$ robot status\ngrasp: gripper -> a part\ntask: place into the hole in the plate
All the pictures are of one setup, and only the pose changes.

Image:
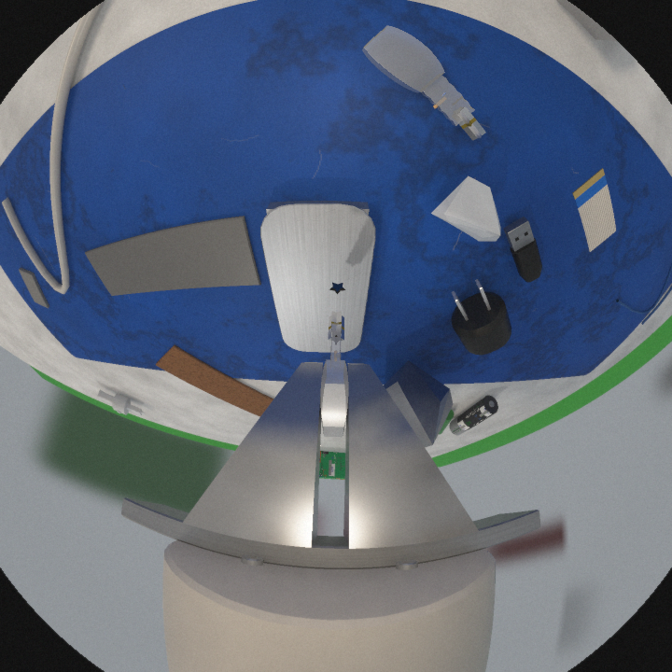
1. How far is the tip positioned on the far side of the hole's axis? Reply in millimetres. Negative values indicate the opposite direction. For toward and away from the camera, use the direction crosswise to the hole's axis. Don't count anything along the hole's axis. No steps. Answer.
0.0
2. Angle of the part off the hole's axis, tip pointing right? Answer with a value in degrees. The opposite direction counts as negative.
0
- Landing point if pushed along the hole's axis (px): (337, 287)

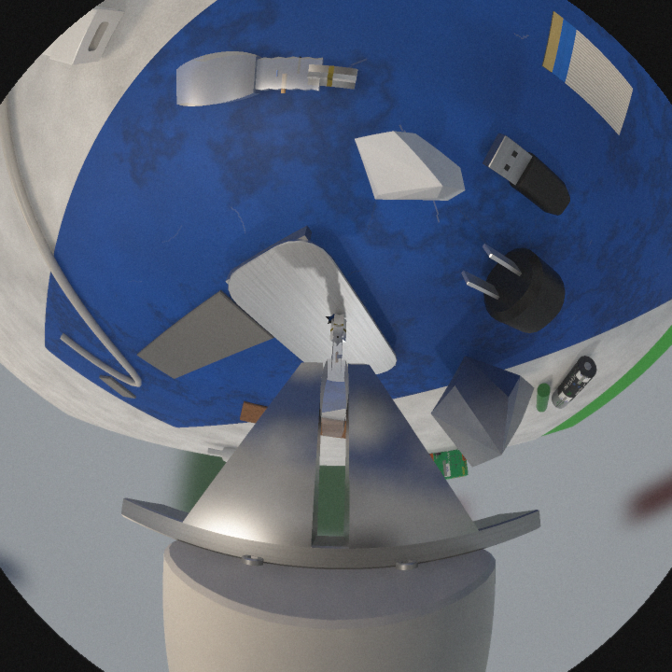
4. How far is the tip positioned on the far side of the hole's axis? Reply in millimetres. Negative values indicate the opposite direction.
-1.6
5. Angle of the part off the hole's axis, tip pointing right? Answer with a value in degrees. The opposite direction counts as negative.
+2
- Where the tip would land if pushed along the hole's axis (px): (339, 316)

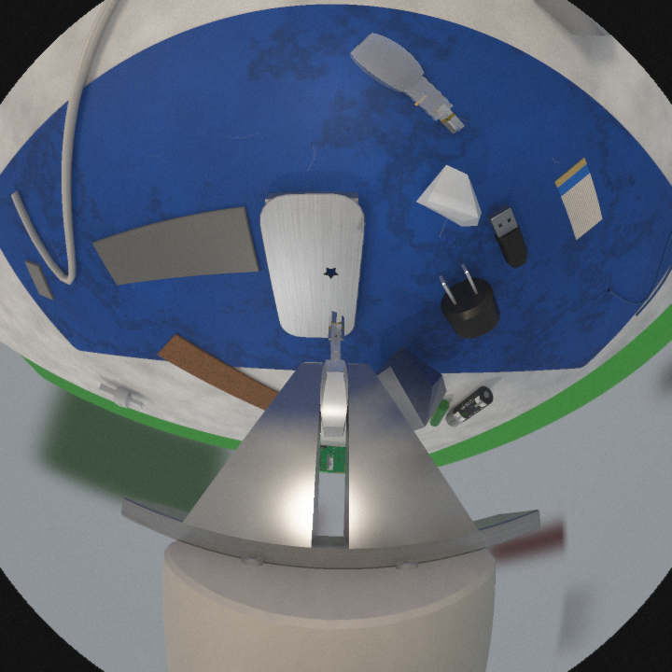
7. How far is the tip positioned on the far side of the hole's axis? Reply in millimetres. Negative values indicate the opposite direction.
-0.2
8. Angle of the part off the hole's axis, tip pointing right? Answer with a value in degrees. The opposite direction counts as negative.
0
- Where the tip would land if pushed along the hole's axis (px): (338, 272)

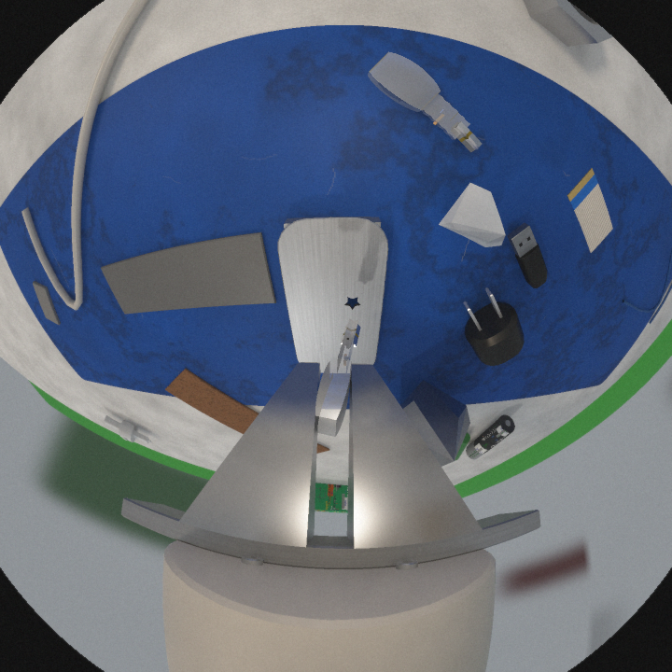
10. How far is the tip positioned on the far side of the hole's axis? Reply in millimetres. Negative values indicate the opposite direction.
+0.2
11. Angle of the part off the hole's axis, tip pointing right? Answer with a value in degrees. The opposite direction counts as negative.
+11
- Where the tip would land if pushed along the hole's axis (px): (352, 303)

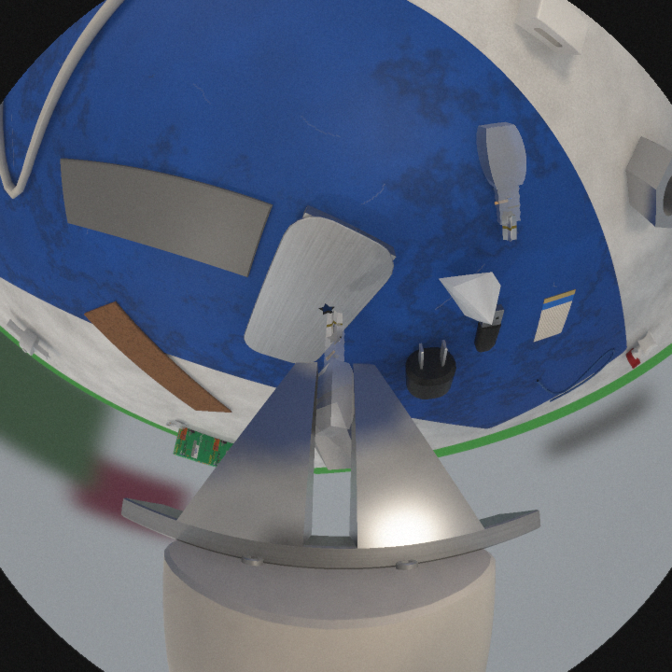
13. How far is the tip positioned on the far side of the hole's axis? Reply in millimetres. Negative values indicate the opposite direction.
-7.2
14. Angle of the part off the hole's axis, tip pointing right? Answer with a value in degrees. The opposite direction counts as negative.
0
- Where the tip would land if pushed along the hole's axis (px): (335, 298)

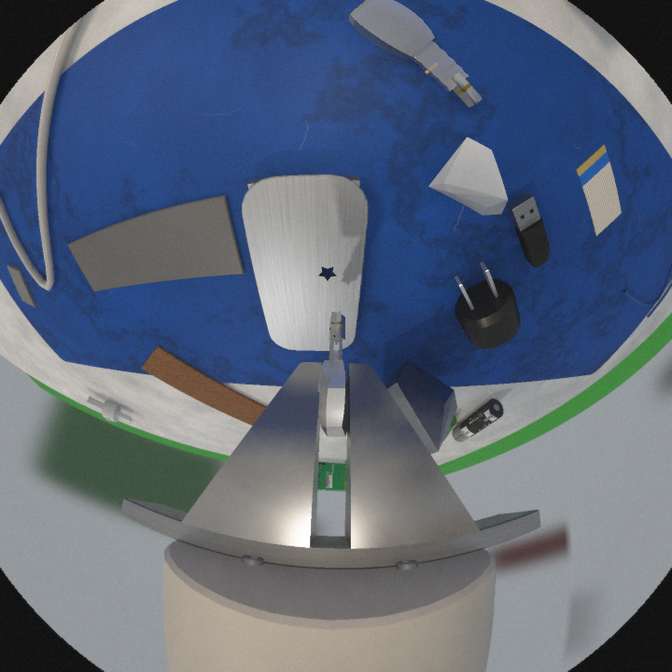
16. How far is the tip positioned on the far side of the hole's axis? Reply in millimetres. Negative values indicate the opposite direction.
+12.3
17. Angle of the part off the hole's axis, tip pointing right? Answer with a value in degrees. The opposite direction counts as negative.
+1
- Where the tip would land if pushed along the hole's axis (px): (337, 297)

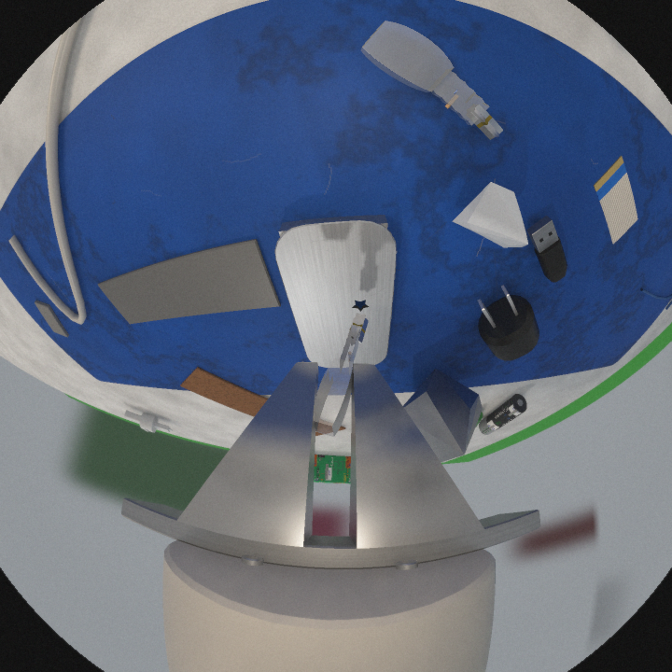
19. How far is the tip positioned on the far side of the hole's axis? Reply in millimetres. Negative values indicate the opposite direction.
-2.1
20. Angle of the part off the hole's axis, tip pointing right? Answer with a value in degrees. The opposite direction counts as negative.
+16
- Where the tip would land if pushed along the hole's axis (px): (360, 301)

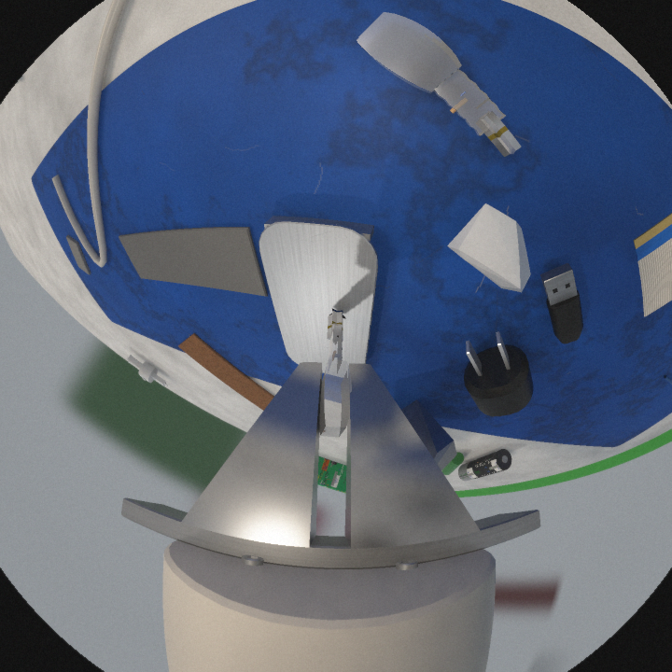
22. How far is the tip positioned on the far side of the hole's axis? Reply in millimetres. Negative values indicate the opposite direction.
-1.7
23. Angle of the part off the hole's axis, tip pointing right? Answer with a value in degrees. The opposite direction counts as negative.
-15
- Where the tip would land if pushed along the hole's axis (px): (337, 311)
